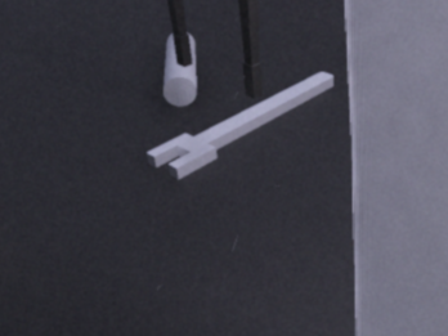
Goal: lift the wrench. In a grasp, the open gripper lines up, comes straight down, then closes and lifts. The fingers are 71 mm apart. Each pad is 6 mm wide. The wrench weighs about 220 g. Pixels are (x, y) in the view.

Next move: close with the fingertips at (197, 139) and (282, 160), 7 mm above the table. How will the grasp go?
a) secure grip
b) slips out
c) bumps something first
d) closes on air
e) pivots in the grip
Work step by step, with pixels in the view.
Way in: a finger hits the wrench at (183, 136).
Answer: c
